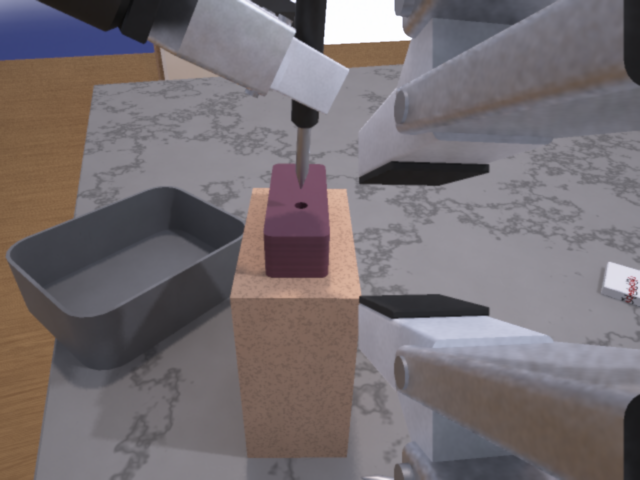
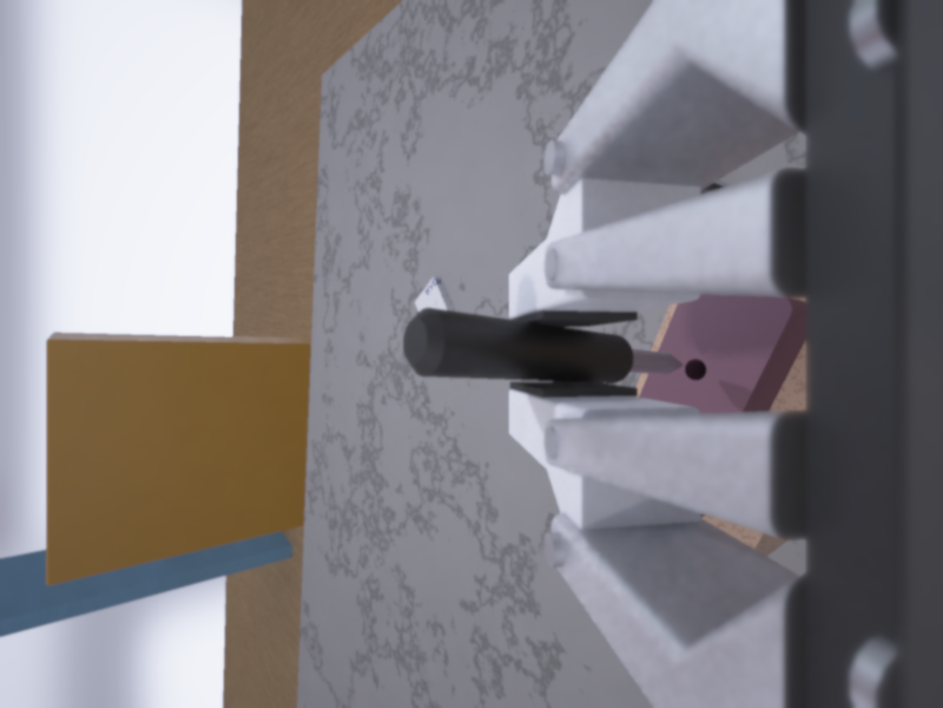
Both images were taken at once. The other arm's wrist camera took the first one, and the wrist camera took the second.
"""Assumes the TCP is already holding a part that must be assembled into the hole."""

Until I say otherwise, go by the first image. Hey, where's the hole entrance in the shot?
(301, 205)
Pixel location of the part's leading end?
(301, 188)
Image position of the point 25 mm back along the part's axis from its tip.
(303, 136)
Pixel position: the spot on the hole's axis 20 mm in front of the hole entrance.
(301, 166)
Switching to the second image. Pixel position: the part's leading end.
(681, 365)
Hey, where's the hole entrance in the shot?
(695, 369)
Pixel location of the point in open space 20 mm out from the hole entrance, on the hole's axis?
(660, 371)
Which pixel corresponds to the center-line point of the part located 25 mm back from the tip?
(629, 360)
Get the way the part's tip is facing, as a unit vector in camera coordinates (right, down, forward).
[0.78, 0.06, 0.62]
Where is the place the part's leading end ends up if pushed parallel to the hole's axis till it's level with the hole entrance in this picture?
(697, 364)
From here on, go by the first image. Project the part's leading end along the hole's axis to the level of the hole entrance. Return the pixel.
(301, 207)
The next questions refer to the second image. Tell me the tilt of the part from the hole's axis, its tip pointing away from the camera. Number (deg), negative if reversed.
-1.4
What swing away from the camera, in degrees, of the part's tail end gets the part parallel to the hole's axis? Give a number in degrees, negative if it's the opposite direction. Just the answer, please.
-1.4
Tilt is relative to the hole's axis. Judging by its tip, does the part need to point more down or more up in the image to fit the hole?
up
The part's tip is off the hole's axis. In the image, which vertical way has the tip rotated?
Down
